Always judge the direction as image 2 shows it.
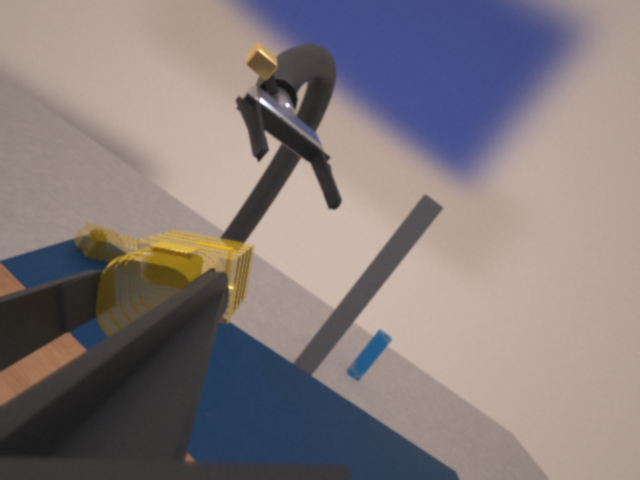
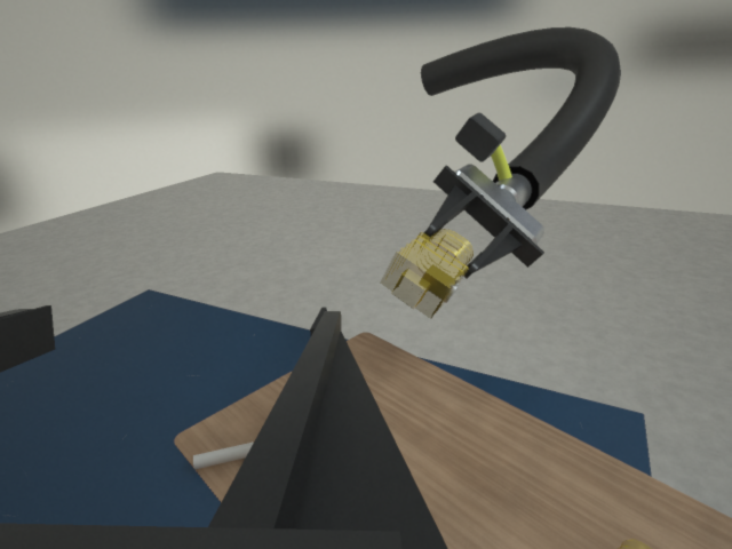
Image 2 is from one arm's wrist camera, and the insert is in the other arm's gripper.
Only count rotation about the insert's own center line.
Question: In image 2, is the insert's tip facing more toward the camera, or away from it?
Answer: toward
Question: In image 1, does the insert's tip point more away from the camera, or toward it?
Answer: away
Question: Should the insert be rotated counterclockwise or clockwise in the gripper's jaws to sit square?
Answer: clockwise
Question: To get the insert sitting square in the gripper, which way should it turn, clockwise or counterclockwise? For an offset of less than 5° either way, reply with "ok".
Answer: clockwise
